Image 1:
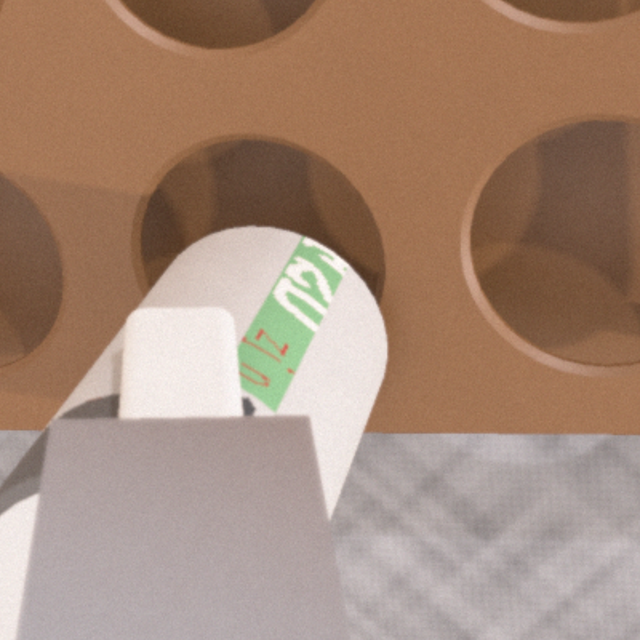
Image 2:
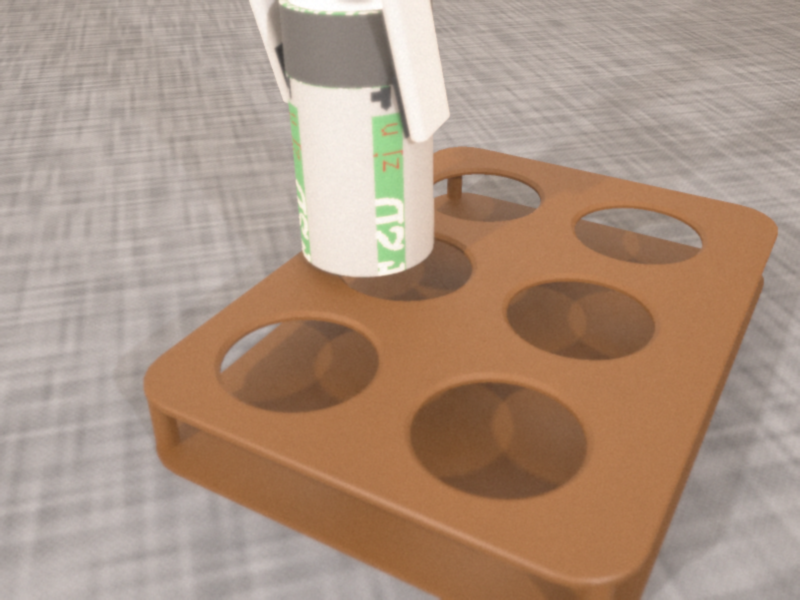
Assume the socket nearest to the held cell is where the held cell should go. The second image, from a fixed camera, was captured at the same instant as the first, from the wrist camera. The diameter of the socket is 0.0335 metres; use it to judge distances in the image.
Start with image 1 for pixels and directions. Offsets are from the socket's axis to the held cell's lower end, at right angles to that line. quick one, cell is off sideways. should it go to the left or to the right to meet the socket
to the left
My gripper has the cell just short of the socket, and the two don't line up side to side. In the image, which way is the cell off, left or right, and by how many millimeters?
Right, 2.4 mm
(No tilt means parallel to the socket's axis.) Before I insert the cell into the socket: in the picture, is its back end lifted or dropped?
Dropped
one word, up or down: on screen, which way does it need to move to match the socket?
up
